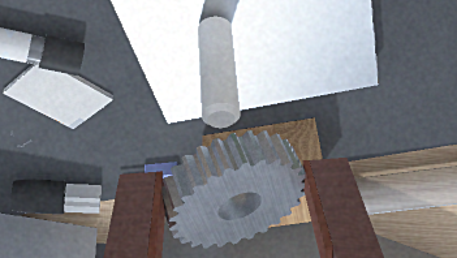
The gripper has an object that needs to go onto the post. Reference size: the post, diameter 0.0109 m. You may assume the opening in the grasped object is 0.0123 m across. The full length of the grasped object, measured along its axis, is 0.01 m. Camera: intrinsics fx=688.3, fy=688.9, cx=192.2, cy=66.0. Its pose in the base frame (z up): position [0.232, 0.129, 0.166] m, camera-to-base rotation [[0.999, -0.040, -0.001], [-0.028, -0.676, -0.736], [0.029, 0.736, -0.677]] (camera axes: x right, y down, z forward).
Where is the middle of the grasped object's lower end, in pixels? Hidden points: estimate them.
[228, 177]
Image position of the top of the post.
[221, 119]
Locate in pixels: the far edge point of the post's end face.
[221, 128]
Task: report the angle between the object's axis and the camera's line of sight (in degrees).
58°
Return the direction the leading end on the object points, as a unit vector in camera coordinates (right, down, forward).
[-0.29, -0.69, 0.66]
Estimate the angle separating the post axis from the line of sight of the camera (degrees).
52°
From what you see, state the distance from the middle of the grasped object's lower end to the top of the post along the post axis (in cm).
1.37 cm
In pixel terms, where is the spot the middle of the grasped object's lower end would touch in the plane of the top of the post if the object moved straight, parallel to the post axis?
[225, 137]
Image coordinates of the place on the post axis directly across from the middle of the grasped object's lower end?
[224, 160]
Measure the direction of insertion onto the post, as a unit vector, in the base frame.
[0.00, 0.00, -1.00]
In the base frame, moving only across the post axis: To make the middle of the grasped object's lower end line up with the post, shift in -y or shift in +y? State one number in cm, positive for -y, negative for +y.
-0.81
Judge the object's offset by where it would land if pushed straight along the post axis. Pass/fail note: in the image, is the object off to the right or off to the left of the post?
Off to the right
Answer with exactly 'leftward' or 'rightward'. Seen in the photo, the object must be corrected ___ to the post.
leftward
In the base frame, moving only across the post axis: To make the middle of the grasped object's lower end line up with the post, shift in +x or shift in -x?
-x
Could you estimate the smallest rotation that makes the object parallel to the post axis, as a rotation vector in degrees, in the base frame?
[0, -15, 0]
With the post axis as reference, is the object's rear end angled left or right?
Right
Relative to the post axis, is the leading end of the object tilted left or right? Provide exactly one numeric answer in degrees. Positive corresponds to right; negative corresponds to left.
-15
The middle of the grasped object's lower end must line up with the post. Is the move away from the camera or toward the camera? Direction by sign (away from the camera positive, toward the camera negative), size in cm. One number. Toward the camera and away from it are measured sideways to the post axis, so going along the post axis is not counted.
-0.82
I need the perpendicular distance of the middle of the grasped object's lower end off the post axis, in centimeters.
0.82 cm
